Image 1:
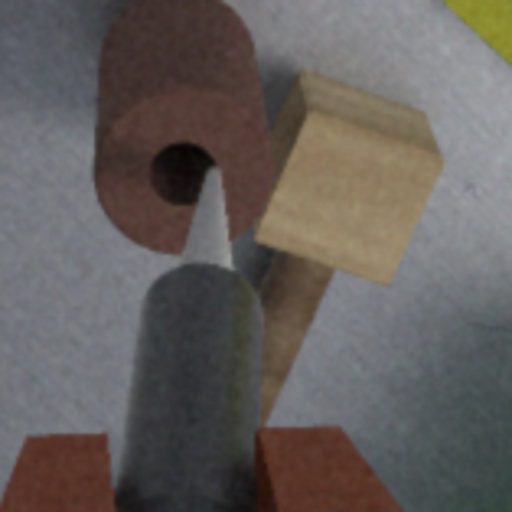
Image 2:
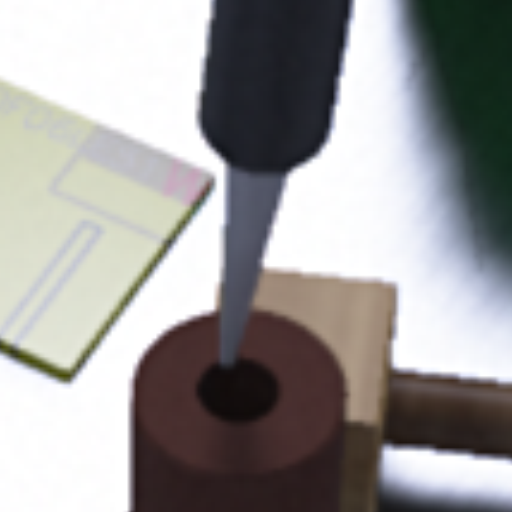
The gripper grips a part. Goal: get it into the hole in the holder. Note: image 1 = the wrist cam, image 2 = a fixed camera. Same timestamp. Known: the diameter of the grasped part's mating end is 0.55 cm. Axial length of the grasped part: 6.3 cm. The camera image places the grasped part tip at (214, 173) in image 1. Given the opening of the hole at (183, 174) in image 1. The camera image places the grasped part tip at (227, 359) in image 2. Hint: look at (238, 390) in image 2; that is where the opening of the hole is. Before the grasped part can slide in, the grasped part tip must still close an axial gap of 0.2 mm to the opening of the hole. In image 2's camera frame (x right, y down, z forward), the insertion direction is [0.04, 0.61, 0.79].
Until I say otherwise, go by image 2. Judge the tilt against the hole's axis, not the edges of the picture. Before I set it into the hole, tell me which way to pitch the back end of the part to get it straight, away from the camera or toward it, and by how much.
Away from the camera by 3°
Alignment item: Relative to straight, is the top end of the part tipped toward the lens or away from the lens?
The top end is tipped 3° toward the lens.
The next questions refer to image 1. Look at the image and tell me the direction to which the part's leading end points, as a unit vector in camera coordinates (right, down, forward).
[0.10, -0.49, 0.87]
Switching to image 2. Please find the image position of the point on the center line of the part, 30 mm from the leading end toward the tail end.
(266, 106)
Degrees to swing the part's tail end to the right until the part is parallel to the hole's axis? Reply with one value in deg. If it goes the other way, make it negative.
-3
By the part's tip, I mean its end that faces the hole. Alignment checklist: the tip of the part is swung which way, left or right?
left
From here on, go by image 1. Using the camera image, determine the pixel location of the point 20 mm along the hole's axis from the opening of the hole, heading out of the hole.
(187, 261)
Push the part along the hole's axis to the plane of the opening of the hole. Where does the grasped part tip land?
(213, 172)
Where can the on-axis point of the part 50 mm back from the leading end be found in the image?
(189, 460)
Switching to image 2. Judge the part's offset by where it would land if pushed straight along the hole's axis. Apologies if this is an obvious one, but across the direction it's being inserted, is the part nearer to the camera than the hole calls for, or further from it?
further
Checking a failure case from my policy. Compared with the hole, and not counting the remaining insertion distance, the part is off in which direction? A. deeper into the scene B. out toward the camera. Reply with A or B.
A
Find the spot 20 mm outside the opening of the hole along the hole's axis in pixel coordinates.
(247, 213)
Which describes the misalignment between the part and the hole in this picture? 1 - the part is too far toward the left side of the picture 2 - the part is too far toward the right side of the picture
1
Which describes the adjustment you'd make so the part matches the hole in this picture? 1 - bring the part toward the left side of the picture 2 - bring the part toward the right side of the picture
2
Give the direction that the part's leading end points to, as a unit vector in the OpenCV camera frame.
[-0.01, 0.57, 0.82]
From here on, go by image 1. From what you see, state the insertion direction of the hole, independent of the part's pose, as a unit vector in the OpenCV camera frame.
[0.04, -0.45, 0.89]
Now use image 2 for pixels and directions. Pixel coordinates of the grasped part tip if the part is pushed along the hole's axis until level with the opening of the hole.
(227, 361)
